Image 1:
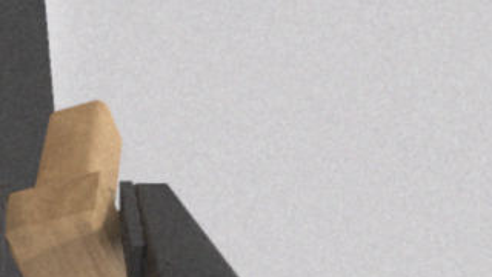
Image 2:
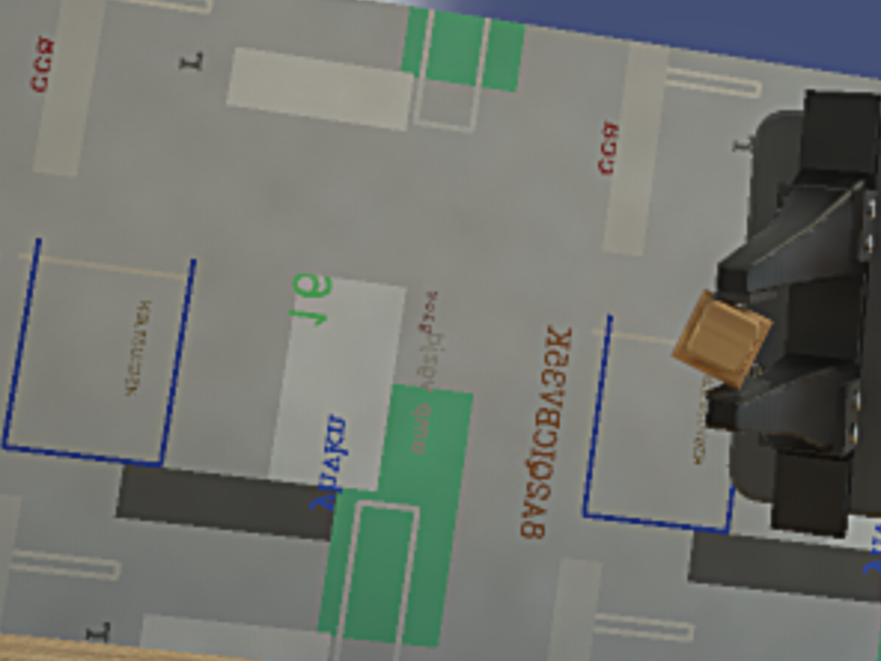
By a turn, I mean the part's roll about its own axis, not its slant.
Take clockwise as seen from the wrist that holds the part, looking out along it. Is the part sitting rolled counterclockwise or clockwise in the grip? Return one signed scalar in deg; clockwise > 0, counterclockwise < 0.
-22

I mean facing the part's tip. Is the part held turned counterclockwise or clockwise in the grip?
clockwise

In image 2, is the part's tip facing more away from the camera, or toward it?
toward

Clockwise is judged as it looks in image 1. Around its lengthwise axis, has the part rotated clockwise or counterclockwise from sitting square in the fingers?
counterclockwise
